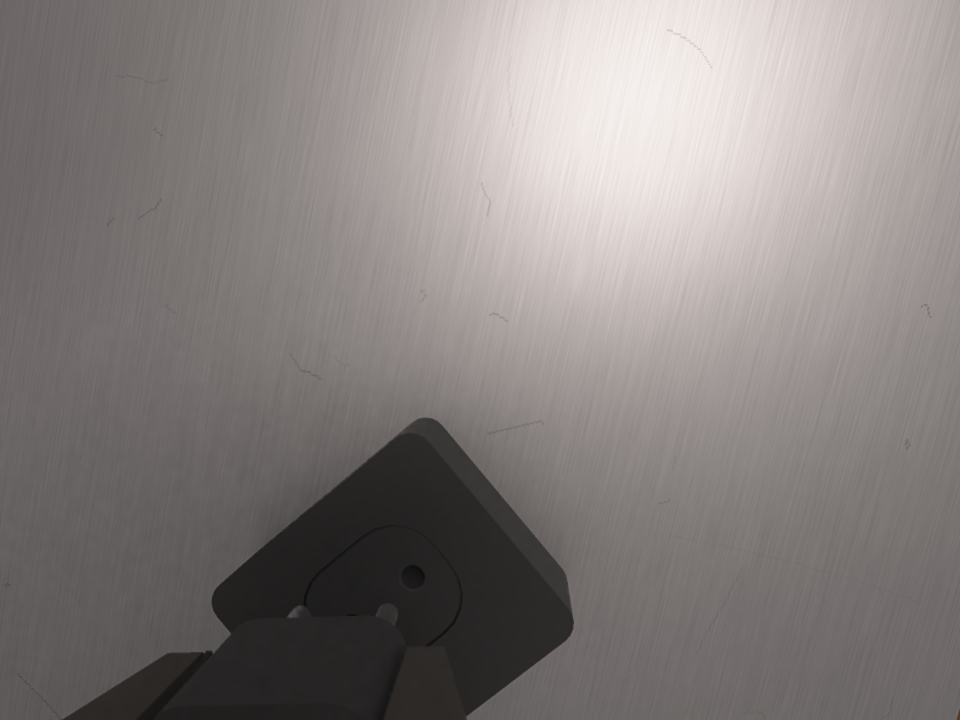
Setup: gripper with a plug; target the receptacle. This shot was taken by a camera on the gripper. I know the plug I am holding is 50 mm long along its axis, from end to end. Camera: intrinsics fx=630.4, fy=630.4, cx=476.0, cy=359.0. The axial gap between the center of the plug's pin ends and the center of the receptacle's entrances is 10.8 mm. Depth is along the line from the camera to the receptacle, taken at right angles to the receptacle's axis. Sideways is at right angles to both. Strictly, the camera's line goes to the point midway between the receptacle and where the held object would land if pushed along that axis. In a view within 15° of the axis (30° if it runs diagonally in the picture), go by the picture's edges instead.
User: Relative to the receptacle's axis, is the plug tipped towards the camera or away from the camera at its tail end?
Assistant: Towards
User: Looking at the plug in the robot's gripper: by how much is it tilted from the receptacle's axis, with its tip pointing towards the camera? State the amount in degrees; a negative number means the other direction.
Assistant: -2
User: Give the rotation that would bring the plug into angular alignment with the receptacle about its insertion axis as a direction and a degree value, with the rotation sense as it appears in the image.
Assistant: anticlockwise 37 deg
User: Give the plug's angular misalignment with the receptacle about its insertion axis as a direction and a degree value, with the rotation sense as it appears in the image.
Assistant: clockwise 37 deg
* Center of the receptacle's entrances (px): (381, 602)
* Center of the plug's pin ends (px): (344, 613)
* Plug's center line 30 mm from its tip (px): (299, 692)
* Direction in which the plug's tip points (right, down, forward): [0.05, -0.04, 1.00]
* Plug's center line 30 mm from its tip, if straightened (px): (294, 696)
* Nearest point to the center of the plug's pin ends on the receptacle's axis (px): (370, 625)
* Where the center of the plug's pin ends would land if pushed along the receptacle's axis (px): (358, 591)
